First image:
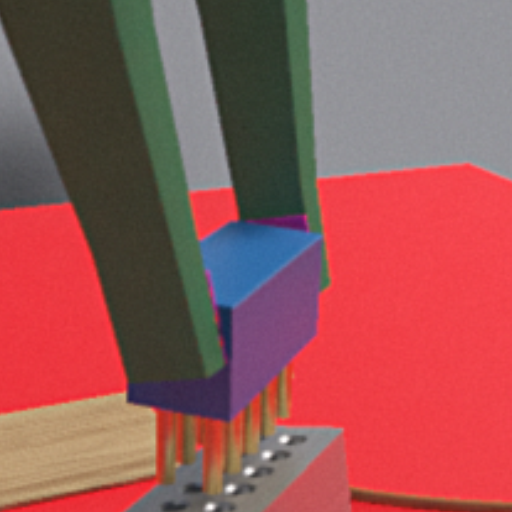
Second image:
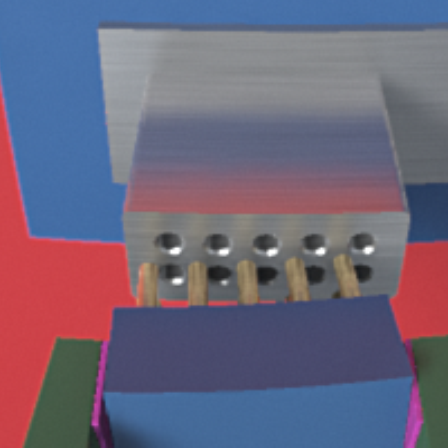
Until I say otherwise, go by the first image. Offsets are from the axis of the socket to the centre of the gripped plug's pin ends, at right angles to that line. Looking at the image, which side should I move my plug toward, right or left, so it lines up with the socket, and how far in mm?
Right, 1 mm
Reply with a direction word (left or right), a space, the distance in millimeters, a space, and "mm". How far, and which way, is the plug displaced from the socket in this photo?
left 1 mm
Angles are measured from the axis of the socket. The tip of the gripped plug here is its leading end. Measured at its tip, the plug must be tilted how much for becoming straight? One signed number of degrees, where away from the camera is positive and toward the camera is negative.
-7°
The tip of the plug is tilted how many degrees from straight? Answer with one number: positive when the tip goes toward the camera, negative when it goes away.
-7°
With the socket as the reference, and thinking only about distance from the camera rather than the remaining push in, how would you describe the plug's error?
Further from the camera than the target
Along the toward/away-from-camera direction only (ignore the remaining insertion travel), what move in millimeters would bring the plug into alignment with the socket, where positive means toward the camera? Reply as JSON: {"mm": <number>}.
{"mm": 4}
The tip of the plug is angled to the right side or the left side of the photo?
It is angled to the left side.
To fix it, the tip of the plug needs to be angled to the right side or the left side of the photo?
It needs to be angled to the right side.
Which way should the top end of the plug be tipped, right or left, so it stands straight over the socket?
It should be tipped left.
